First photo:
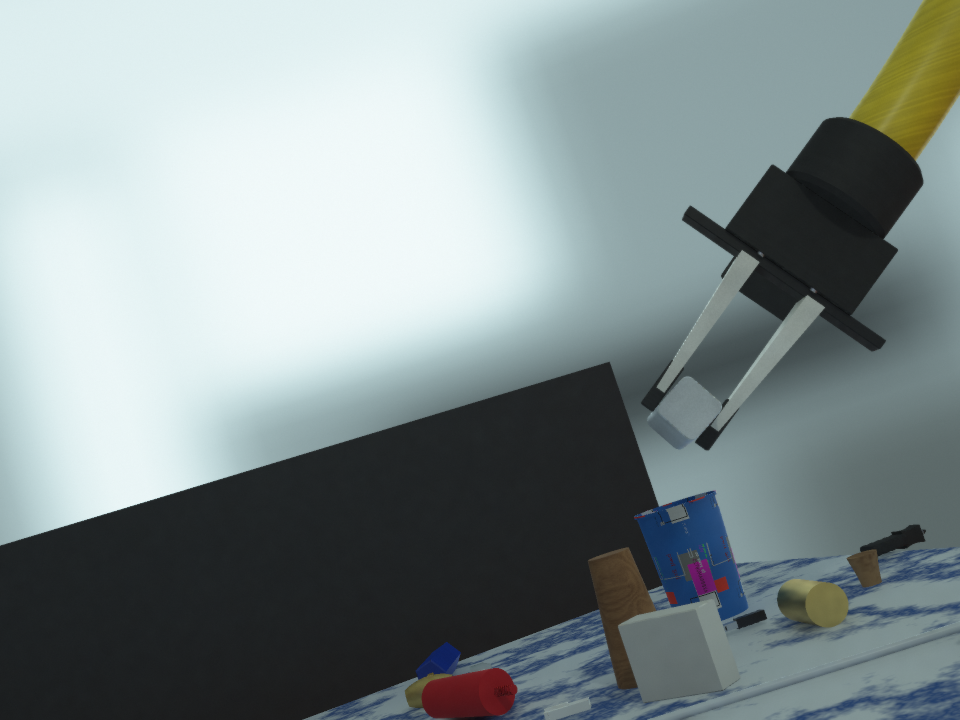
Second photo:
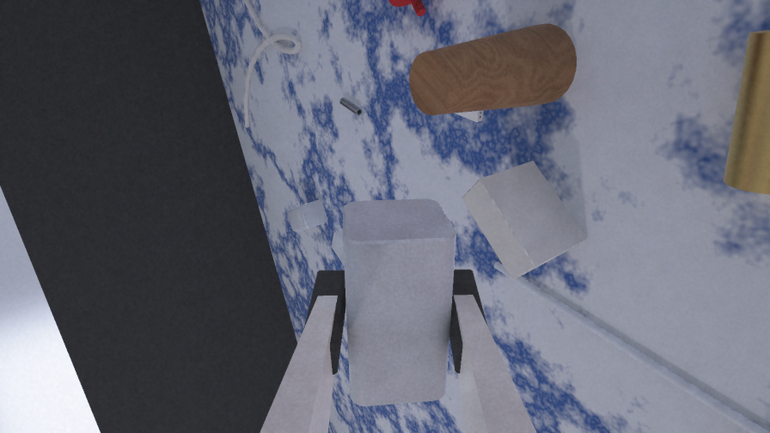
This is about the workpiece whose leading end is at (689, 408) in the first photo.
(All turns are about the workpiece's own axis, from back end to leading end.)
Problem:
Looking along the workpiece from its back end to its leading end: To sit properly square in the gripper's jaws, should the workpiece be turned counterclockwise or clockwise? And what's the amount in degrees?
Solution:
Clockwise, 6°

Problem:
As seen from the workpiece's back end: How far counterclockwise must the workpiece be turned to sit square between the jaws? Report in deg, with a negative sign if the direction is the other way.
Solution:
-6

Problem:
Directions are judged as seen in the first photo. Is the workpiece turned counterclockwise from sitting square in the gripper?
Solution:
No
